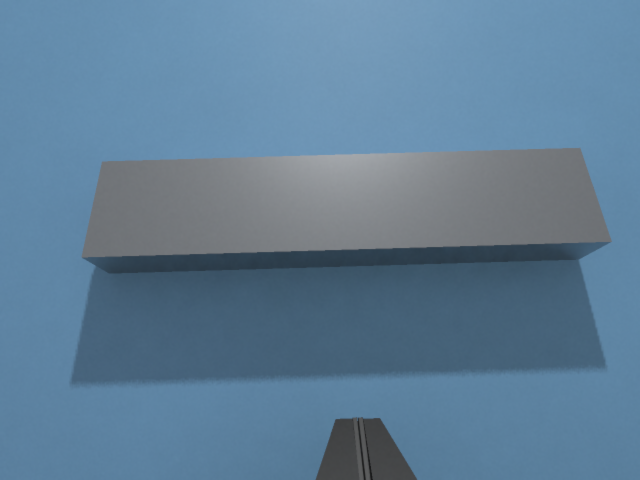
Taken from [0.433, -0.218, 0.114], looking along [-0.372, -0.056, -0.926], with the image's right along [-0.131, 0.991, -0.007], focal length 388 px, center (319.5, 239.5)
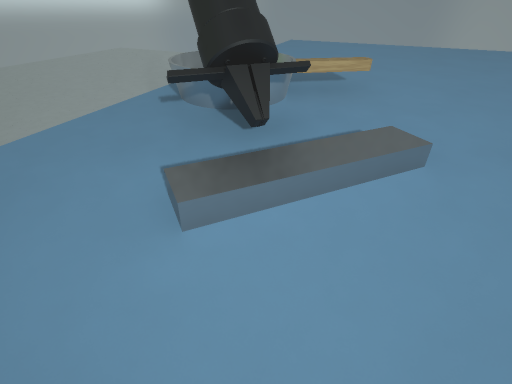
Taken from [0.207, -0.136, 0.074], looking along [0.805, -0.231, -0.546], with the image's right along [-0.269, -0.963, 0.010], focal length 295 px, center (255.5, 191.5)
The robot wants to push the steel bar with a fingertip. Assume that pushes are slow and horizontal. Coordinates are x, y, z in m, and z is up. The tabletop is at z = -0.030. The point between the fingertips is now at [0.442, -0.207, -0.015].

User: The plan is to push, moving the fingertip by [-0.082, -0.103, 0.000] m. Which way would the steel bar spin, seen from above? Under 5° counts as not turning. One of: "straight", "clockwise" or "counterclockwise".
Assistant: clockwise
